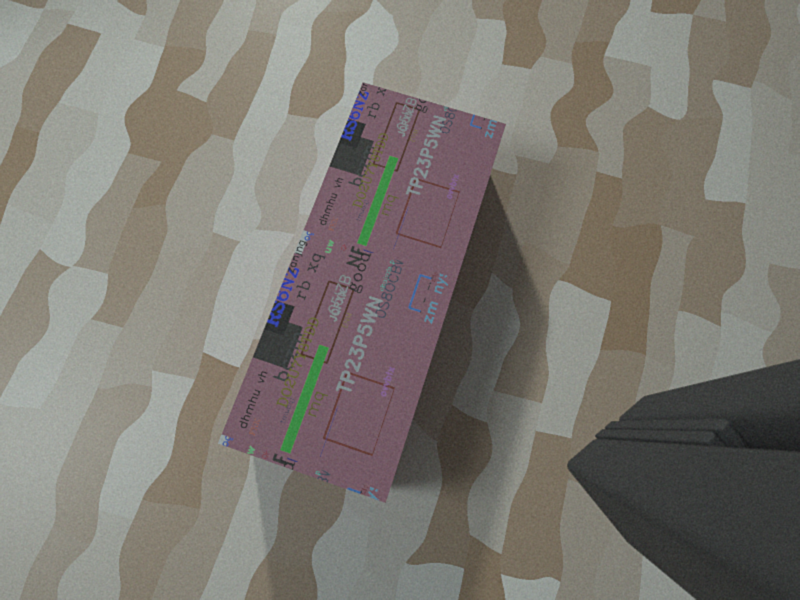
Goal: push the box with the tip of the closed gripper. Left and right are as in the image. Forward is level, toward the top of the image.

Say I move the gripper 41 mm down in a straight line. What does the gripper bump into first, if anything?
Nothing
